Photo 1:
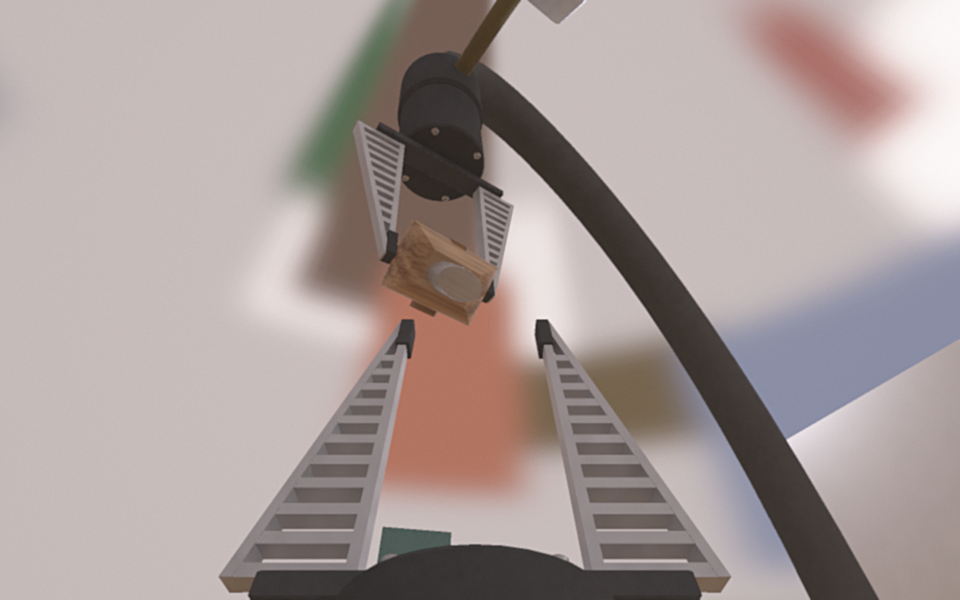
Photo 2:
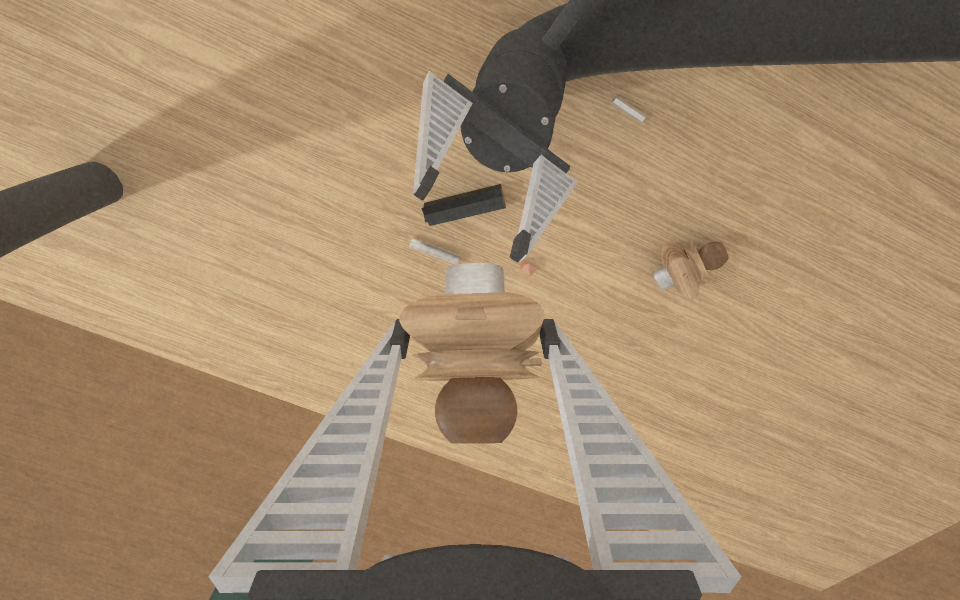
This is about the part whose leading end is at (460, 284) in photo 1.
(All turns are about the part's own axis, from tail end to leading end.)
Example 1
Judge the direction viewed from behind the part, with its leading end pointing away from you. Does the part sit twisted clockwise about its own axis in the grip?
No
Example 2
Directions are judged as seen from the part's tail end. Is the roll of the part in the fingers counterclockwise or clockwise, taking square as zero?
Counterclockwise
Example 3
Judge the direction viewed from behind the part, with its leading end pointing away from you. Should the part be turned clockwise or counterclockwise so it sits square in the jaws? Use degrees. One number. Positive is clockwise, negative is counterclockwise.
+5
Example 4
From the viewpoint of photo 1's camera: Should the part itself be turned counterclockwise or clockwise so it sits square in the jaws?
Counterclockwise
